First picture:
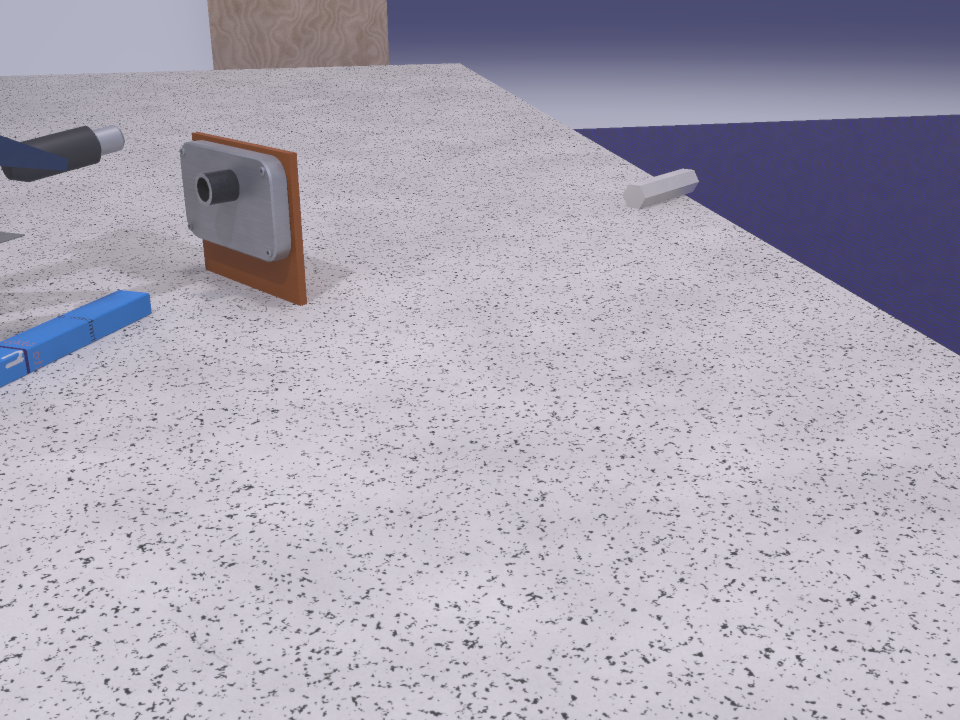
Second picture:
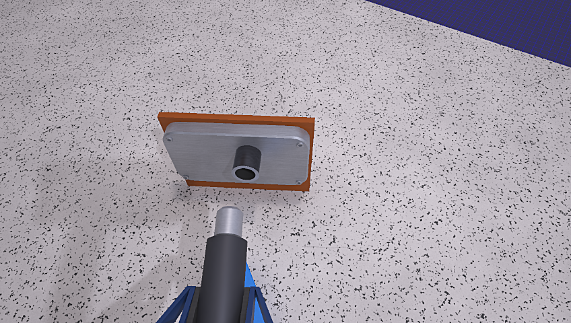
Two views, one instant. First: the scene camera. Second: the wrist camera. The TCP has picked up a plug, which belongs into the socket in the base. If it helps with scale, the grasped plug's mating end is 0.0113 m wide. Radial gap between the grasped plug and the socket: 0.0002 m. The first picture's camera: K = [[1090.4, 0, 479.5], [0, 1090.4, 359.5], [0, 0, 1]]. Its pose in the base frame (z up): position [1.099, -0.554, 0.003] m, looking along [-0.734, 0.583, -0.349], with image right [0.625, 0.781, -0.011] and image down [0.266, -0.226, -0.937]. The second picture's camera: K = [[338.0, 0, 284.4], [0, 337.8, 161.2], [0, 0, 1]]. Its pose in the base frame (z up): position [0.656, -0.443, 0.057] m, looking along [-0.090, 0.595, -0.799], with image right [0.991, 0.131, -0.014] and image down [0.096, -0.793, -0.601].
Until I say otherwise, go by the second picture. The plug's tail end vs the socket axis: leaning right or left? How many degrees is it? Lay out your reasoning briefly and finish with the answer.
Leading end at [230, 209]
30 mm back along its center line: [223, 282]
If it were straight, that would be at [217, 279]
The difference has a component of 5.9 px right
At about 2.65 px/mm, that's 5.9 / 2.65 = 2.2 mm
Its tail end leans asin(2.2 / 30) = 4° that way, so its leading end points left
Answer: right, 4°
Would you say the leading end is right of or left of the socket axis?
left
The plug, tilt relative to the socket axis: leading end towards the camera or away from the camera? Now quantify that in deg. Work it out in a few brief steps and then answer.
Leading end at [230, 209]
30 mm back along its center line: [223, 282]
If it were straight, that would be at [217, 279]
The difference has a component of 2.5 px away from the camera
At about 0.79 px/mm, that's 2.5 / 0.79 = 3.2 mm
Its tail end leans asin(3.2 / 30) = 6° that way, so its leading end points towards the camera
Answer: towards, 6°
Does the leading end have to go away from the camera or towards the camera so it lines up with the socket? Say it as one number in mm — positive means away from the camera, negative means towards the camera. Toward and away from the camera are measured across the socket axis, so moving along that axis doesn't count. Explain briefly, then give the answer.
The second picture: leading end at [230, 209], socket at [245, 174]
The first picture: leading end at [119, 136], socket at [203, 189]
Let g be the gap along the axis, d the offset away from the second picture's camera, and s the offset to the right in the second picture
s ≈ -4.2 mm
In the second picture it looks 15.9 mm out along the axis: 0.83 g + 0.56 d + 0.01 s = 15.9
In the first picture it looks -28.2 mm across the axis (down is positive): 0.91 d + 0.42 s = -28.2
Solving: g = 38.8 mm, d = -29.1 mm
Answer: +29.1
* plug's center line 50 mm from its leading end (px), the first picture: [10, 165]
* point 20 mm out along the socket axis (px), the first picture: [164, 195]
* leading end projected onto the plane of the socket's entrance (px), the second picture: [243, 140]
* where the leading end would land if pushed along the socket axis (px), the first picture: [199, 127]
